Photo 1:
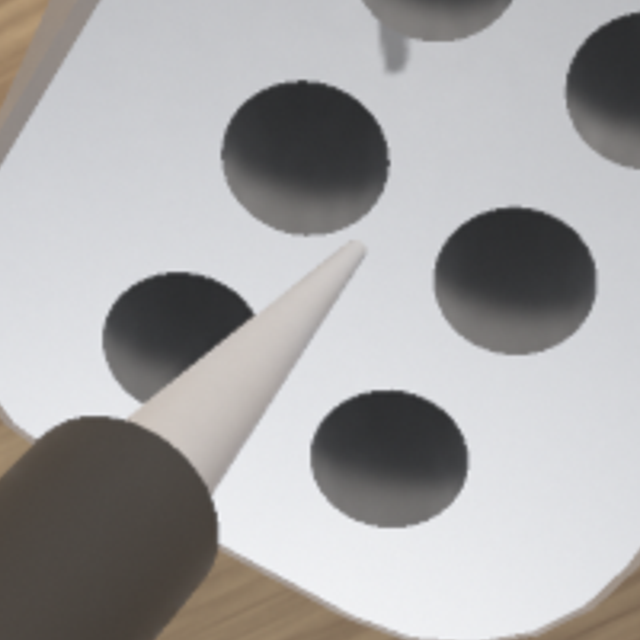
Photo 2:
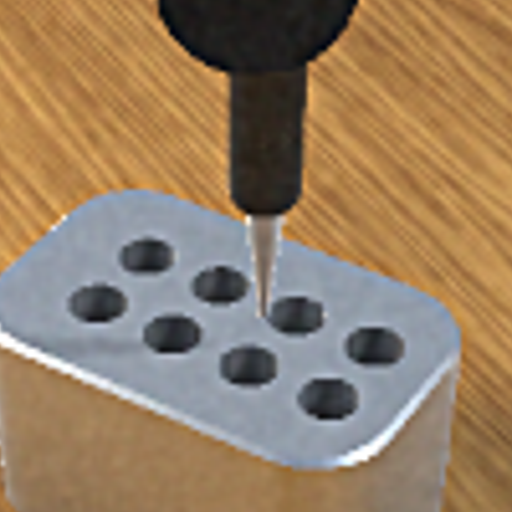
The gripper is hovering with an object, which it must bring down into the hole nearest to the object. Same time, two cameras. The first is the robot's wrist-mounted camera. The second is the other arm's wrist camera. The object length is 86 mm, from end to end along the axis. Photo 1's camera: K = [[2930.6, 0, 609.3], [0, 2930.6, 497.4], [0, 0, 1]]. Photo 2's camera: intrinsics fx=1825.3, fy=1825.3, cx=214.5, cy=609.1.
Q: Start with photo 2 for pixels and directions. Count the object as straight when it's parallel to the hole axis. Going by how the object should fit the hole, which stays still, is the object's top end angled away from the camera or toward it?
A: The top end is angled 17 degrees toward the camera.
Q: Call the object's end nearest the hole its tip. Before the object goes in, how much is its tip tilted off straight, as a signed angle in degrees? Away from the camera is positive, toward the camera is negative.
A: +17°
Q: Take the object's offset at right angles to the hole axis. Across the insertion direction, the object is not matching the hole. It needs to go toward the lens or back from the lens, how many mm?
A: Toward the lens, 3.0 mm.
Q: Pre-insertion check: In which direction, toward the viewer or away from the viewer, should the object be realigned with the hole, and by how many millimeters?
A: Toward the viewer, 3.0 mm
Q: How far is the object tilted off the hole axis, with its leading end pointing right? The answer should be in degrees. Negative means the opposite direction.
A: 0
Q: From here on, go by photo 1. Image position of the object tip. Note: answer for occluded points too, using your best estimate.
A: (356, 249)
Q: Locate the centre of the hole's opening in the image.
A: (305, 159)
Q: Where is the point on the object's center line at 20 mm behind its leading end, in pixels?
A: (194, 428)
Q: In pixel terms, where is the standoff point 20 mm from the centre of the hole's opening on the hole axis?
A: (269, 334)
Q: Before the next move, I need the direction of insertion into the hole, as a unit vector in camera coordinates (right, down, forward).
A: [-0.01, -0.50, 0.87]
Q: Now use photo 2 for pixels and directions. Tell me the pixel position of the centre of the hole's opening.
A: (249, 366)
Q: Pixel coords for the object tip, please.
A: (263, 314)
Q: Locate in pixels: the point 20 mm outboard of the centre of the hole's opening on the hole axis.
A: (250, 249)
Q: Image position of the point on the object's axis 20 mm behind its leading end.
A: (264, 226)
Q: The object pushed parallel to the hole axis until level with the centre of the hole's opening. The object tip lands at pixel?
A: (262, 351)
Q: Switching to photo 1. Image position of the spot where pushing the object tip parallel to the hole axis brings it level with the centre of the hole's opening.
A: (364, 195)
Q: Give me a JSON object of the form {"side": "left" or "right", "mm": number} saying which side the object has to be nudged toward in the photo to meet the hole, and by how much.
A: {"side": "left", "mm": 3.3}
